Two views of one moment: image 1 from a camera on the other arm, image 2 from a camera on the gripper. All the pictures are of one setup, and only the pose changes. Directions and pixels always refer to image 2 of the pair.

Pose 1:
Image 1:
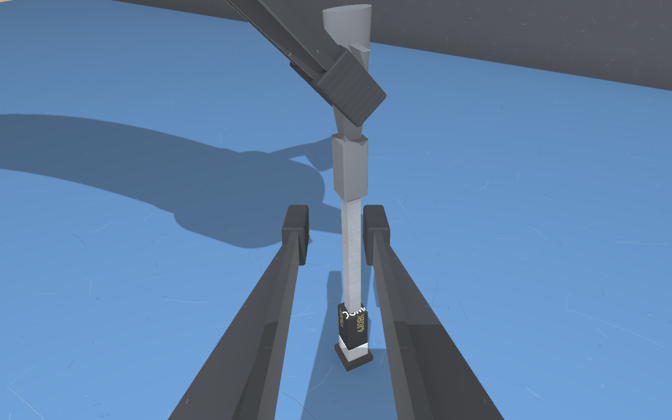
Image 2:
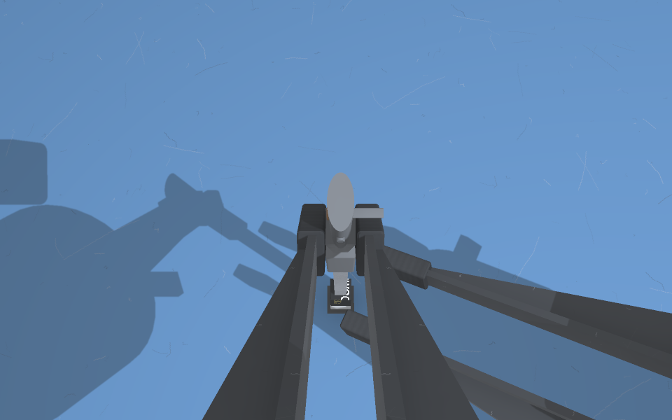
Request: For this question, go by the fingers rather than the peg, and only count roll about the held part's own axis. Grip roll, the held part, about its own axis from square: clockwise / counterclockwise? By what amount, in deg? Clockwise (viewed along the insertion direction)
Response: 0°
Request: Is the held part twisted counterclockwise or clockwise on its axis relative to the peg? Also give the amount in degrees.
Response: 0°
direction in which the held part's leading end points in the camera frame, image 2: [0.00, 0.32, 0.95]

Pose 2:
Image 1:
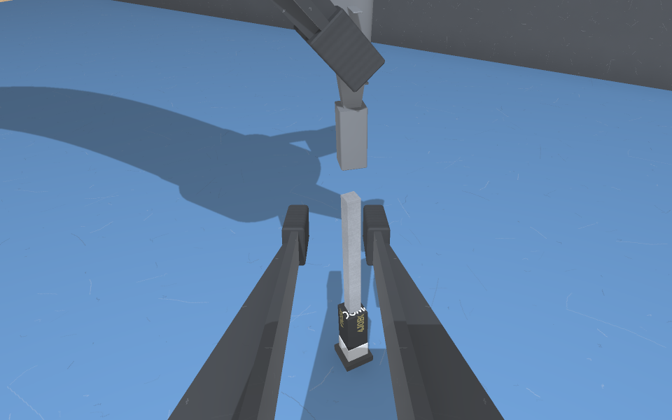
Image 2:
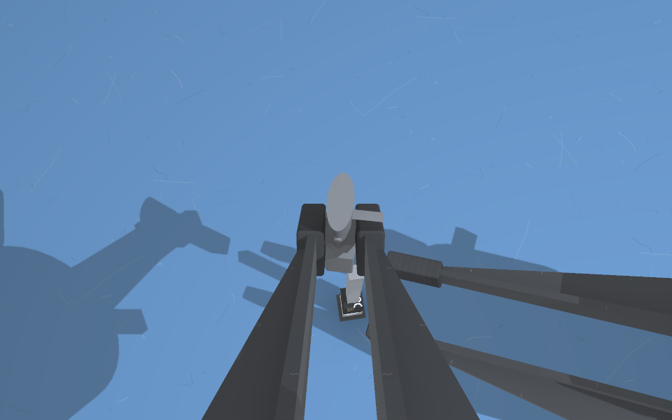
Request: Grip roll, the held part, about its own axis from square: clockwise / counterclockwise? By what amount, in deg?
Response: 6° clockwise
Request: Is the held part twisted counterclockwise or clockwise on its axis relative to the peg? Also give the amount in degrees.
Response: 15° clockwise
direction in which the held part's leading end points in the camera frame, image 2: [0.00, 0.32, 0.95]
